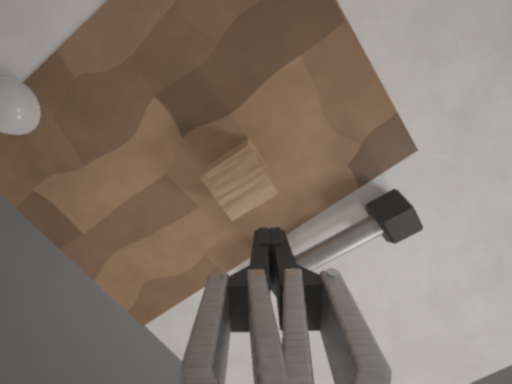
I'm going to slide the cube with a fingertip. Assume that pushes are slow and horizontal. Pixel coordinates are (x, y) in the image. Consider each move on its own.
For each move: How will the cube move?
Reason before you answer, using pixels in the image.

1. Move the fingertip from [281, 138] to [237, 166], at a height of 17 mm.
Center of mass: [240, 177]
Looking along the push, its line passes 10 mm right of the center of mass.
Pushing on the right turns it counterclockwise.
Answer: It slides, and turns counterclockwise by about 50° (seen from above).

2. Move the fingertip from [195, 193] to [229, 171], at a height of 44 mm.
Center of mass: [240, 177]
Looking along the push, its line passes 15 mm left of the center of mass.
Pushing on the left turns it clockwise.
Answer: It slides, and turns clockwise by about 40° (seen from above).

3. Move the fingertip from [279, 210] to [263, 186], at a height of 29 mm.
Center of mass: [240, 177]
Looking along the push, its line passes 15 mm right of the center of mass.
Pushing on the right turns it counterclockwise.
Answer: It slides, and turns counterclockwise by about 15° (seen from above).

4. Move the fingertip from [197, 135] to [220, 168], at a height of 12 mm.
Center of mass: [240, 177]
Looking along the push, its line passes 15 mm right of the center of mass.
Pushing on the right turns it counterclockwise.
Answer: It slides, and turns counterclockwise by about 5° (seen from above).

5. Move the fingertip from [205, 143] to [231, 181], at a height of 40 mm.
Center of mass: [240, 177]
Looking along the push, its line passes 7 mm right of the center of mass.
Pushing on the right turns it counterclockwise.
Answer: It slides, and turns counterclockwise by about 20° (seen from above).
